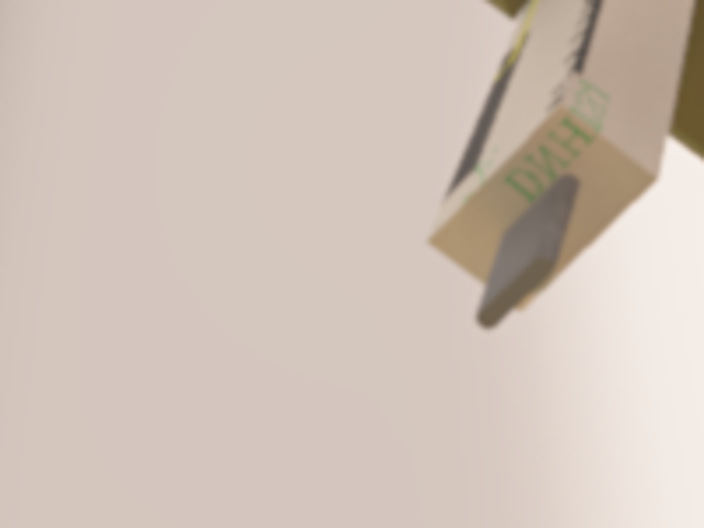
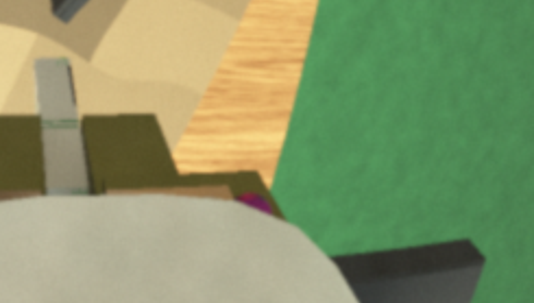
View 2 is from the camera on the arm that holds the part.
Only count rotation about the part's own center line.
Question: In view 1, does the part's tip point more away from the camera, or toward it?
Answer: Toward
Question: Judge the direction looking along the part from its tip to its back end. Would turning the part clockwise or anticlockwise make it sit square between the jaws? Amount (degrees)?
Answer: 1 deg anticlockwise
